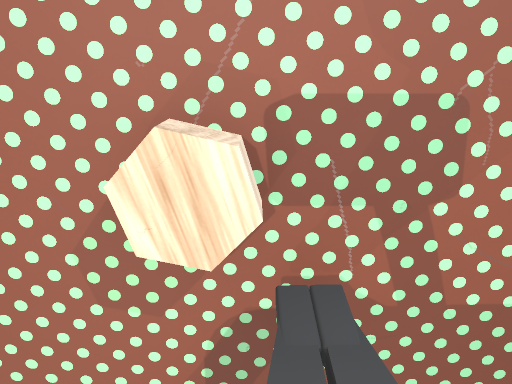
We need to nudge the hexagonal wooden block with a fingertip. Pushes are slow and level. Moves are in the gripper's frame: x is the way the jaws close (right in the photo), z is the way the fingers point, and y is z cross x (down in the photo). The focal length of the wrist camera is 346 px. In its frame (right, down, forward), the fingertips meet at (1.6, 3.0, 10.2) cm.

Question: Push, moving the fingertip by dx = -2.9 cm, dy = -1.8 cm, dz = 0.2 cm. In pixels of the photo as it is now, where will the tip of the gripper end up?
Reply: (205, 241)

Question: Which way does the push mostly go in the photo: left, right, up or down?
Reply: left

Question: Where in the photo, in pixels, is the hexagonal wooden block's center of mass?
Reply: (190, 194)

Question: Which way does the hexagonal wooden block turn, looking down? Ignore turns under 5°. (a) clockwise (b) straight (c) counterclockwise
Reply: a

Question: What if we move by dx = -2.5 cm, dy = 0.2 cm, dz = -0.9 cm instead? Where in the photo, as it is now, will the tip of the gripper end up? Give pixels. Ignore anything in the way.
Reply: (221, 324)

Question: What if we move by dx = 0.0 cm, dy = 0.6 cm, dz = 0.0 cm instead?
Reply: (307, 309)

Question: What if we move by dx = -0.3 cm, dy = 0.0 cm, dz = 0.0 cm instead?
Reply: (299, 293)
